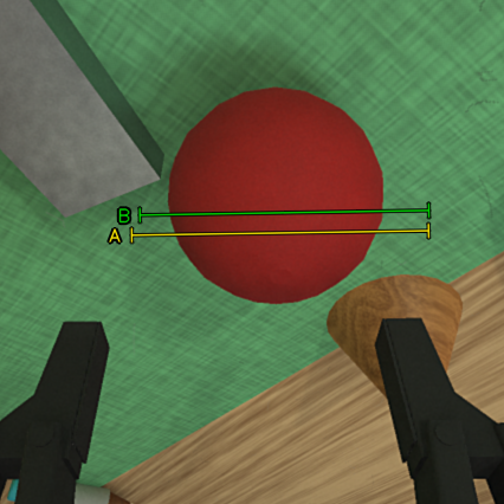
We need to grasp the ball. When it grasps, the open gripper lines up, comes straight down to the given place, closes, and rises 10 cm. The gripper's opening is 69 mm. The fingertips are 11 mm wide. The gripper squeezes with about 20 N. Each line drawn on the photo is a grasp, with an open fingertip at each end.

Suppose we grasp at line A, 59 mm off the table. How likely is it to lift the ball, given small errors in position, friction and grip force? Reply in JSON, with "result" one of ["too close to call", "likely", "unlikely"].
{"result": "unlikely"}
